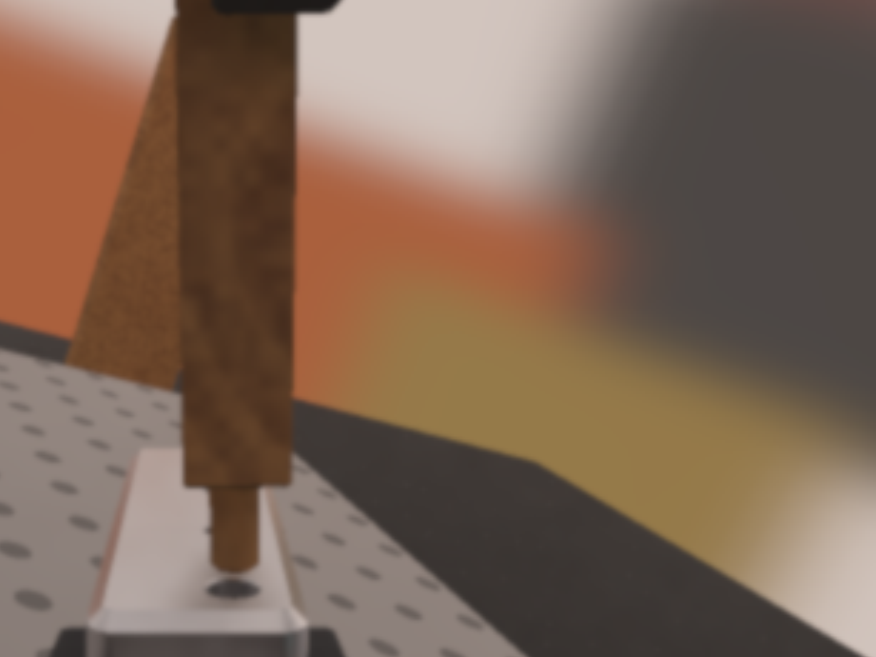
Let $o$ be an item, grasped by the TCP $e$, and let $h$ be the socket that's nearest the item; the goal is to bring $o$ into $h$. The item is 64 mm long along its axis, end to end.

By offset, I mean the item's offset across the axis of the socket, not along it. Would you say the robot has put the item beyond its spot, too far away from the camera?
No
